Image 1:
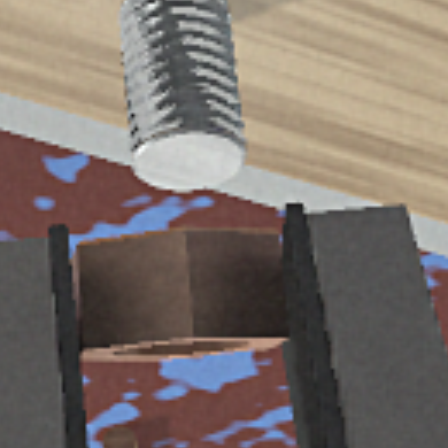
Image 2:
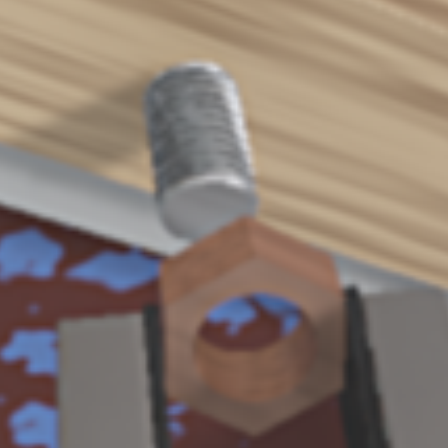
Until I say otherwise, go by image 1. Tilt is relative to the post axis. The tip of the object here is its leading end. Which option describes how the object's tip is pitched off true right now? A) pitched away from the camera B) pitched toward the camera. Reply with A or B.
B

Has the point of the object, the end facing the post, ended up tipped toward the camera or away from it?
Toward the camera

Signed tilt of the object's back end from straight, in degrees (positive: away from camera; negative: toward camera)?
+22°

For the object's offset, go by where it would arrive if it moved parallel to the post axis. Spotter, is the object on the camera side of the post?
Yes

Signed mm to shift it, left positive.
-1.6 mm

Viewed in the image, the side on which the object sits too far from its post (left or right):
Left
